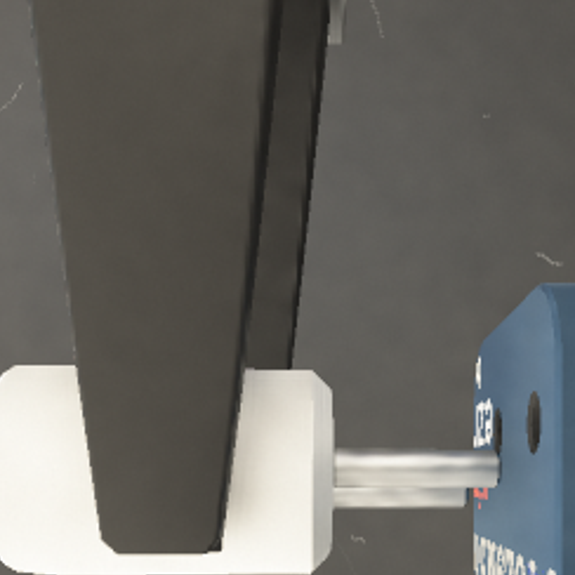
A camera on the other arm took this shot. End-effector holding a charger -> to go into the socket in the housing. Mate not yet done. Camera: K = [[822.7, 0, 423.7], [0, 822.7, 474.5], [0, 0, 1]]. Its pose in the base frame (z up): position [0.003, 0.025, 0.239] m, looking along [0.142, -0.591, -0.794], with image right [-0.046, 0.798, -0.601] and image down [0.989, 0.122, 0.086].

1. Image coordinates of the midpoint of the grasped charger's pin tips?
(481, 481)
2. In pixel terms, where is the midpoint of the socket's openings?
(513, 428)
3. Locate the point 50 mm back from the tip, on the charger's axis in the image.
(58, 480)
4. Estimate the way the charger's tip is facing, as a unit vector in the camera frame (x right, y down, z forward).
[0.99, 0.00, 0.14]
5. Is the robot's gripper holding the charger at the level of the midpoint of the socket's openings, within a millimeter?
Yes
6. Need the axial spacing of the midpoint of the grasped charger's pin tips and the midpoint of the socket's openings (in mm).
0.7 mm
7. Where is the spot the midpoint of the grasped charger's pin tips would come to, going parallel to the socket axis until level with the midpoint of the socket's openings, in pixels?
(486, 481)
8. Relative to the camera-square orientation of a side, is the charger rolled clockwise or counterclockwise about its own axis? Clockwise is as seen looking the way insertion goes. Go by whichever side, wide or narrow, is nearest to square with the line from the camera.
Counterclockwise
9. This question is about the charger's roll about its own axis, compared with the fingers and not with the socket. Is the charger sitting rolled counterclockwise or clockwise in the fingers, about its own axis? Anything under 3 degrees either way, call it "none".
Counterclockwise
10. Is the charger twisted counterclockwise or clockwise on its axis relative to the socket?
Counterclockwise
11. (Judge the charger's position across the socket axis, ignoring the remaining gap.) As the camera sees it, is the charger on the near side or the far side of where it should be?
the far side
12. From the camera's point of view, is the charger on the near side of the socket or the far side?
The far side.
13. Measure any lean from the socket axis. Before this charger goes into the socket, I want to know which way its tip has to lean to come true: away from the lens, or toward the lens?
Toward the lens
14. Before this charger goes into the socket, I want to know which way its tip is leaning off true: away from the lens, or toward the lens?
Away from the lens
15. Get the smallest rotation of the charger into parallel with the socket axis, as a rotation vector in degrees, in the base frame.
[3, 0, 0]
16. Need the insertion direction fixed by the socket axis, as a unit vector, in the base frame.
[-0.03, 0.74, -0.67]
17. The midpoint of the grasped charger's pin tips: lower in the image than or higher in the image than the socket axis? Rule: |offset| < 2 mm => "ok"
Lower
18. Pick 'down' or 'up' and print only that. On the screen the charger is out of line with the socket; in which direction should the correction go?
up
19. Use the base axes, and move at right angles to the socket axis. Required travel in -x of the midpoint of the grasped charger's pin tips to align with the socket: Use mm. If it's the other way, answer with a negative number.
8.0
